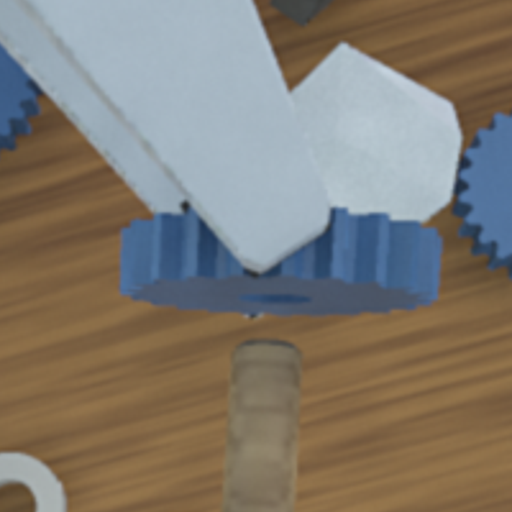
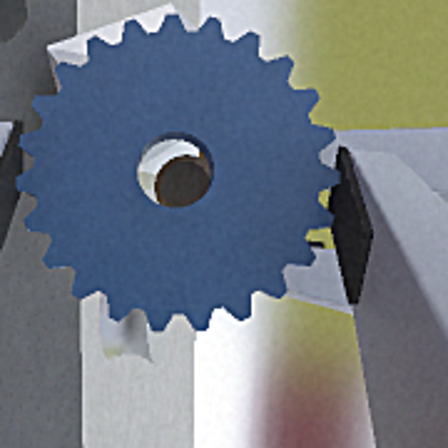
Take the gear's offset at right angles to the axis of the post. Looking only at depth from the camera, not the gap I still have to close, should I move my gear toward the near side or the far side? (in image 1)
Toward the near side.
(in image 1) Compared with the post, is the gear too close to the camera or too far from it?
Too far
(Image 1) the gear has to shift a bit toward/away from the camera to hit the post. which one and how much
toward, 0.6 mm
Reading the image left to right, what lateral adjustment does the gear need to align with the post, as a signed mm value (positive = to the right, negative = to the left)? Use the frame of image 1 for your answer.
-0.7 mm
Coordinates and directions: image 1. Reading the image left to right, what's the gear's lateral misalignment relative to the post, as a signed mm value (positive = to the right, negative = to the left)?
+0.7 mm
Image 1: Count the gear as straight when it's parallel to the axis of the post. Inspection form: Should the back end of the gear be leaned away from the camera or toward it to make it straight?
The back end should be leaned 11° away from the camera.
